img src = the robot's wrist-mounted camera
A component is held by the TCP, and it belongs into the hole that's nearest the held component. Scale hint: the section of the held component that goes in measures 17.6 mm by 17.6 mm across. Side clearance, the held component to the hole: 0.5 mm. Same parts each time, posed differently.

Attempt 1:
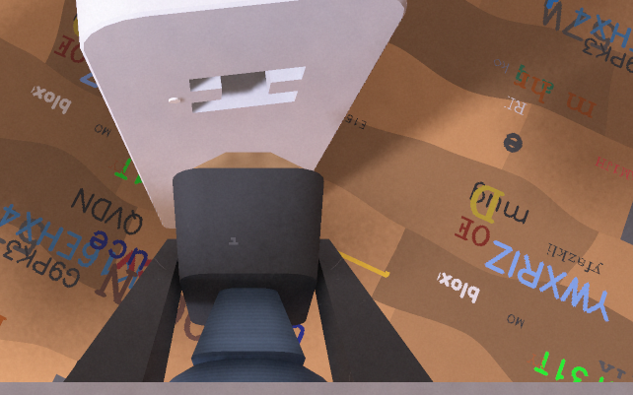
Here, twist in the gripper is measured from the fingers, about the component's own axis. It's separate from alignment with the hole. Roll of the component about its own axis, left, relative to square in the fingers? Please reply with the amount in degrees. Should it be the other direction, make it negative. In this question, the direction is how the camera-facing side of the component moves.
0

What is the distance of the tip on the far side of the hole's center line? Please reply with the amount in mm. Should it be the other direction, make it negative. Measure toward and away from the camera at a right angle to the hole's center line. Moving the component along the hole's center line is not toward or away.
-2.8

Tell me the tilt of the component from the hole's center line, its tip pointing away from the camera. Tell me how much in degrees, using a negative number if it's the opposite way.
12
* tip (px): (248, 161)

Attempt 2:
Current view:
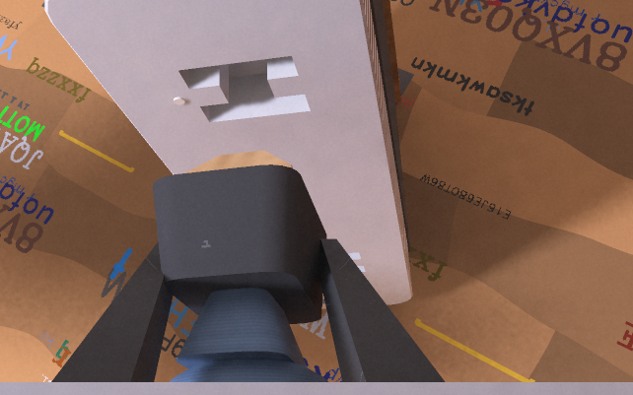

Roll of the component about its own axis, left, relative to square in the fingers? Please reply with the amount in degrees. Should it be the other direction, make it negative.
13

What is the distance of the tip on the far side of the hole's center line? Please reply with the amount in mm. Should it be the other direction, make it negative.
0.0

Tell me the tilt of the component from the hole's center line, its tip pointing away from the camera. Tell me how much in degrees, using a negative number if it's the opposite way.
0
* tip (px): (246, 161)

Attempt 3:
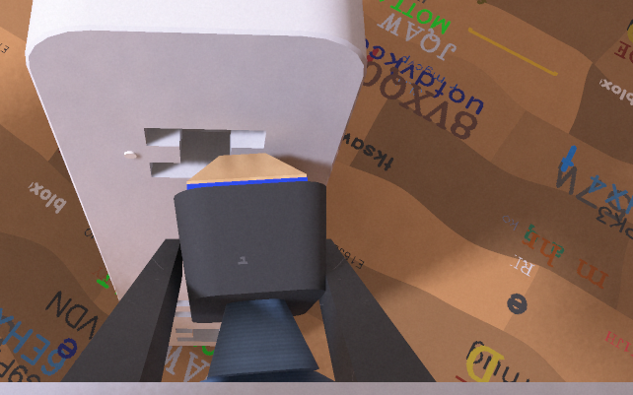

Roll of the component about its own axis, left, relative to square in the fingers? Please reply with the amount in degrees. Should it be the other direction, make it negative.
-3

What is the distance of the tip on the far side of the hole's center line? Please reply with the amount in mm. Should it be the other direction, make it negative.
-1.7

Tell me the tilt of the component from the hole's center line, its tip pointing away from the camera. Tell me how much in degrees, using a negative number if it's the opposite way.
-7
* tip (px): (241, 161)

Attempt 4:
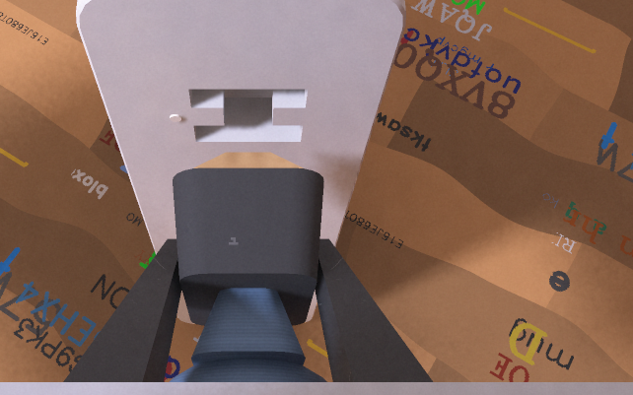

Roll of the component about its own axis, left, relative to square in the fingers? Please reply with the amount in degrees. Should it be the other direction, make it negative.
0

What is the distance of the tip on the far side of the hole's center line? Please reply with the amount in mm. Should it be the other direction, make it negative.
0.0

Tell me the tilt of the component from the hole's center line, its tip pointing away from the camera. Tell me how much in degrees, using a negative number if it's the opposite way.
0
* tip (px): (248, 161)

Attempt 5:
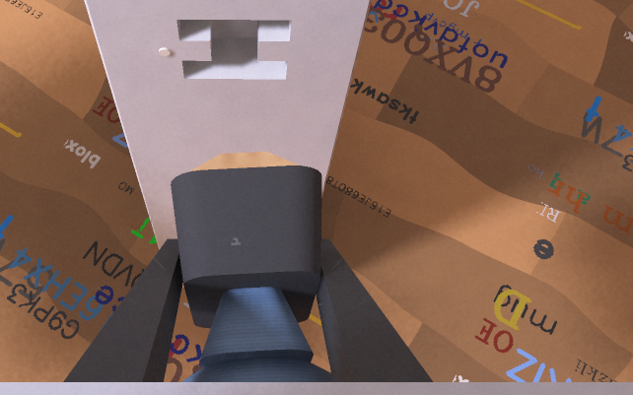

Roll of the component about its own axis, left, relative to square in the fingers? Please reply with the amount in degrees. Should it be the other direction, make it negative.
0

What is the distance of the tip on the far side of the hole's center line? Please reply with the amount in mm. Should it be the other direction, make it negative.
1.1

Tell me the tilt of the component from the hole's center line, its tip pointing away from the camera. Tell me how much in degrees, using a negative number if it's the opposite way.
0
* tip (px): (243, 162)

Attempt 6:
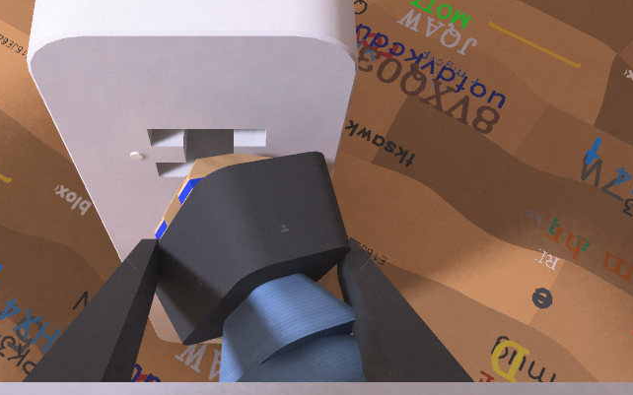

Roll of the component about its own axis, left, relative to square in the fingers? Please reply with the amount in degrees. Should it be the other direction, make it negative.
-24

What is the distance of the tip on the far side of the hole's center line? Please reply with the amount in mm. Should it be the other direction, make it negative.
-2.5
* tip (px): (208, 167)

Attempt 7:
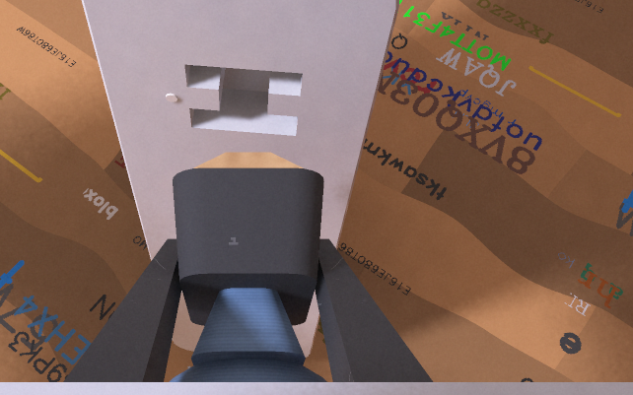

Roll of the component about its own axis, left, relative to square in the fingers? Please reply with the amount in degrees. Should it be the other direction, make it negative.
0

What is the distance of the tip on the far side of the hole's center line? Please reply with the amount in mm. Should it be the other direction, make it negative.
1.5

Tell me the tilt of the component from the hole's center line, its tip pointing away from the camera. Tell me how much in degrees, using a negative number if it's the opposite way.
-5
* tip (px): (248, 161)

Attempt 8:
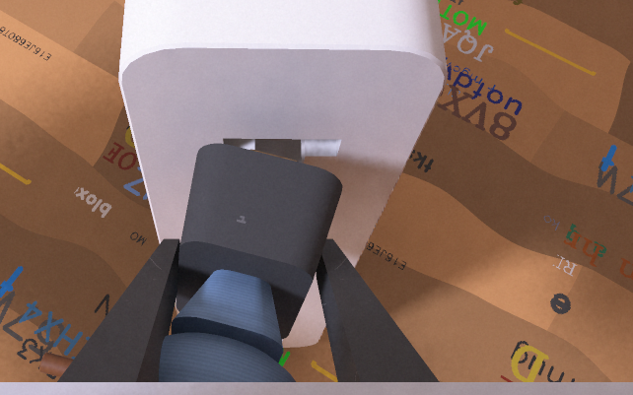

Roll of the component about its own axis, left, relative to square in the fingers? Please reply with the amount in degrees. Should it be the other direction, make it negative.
-6

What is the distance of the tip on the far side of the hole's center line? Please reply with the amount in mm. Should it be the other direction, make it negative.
-2.1

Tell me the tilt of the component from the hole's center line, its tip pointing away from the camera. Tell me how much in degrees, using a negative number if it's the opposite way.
8
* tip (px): (271, 166)
